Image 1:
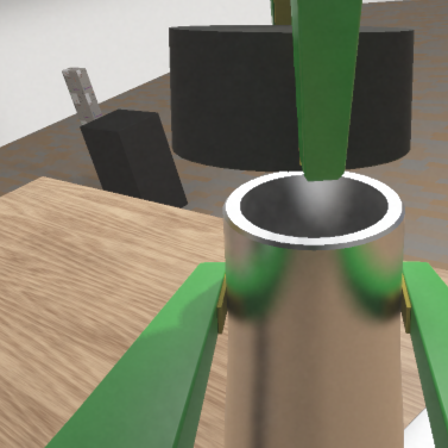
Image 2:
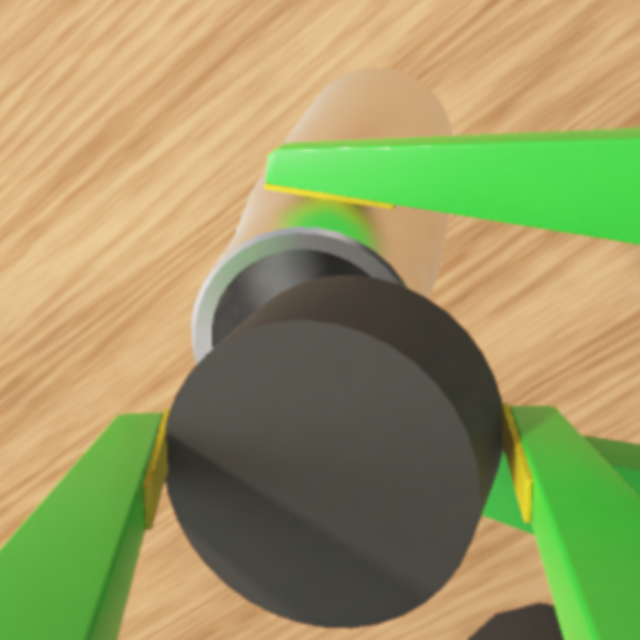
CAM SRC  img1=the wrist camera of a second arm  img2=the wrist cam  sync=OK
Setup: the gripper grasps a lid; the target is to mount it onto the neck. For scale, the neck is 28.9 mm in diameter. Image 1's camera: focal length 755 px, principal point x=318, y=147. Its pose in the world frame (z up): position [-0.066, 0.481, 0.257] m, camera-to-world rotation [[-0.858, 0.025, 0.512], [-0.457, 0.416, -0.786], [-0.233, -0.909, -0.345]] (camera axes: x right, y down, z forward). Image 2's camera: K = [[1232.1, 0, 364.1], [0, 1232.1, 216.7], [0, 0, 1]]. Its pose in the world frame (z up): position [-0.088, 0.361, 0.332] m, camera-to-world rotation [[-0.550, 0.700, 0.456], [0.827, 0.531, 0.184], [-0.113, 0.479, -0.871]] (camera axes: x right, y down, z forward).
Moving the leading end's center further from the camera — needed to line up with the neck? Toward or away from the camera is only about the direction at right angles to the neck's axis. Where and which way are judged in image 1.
Yes
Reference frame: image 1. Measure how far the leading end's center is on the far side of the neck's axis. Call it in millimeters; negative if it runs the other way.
-8
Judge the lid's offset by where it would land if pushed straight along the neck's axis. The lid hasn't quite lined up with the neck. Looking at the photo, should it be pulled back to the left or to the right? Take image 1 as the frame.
It should be pulled back to the right.
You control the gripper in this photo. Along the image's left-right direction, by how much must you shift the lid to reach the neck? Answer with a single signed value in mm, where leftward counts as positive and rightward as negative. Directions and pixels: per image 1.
-3 mm
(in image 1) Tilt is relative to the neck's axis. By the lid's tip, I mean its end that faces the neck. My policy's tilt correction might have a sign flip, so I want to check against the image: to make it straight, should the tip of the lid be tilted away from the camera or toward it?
The tip should be tilted away from the camera.
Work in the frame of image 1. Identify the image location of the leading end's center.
x=291, y=147
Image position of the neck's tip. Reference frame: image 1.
x=314, y=203
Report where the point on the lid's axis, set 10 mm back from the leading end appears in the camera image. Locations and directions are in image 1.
x=292, y=76
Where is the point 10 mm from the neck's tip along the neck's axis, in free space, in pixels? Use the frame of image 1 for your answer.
x=314, y=143
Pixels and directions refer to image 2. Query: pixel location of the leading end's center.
x=359, y=416
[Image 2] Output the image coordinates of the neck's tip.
x=305, y=341
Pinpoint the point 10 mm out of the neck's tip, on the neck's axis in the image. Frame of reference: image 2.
x=294, y=372
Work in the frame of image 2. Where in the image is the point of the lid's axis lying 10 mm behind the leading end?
x=334, y=452
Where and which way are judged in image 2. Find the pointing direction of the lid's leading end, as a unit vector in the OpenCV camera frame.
[0.26, -0.23, 0.94]
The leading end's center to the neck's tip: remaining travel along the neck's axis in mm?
13 mm
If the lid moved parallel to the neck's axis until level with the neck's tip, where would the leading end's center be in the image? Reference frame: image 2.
x=368, y=373
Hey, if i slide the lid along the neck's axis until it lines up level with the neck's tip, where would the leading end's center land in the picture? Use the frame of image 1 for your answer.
x=292, y=226
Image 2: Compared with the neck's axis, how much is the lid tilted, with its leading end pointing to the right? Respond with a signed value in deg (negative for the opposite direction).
10
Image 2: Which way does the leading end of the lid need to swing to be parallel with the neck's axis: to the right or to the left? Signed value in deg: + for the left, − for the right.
10
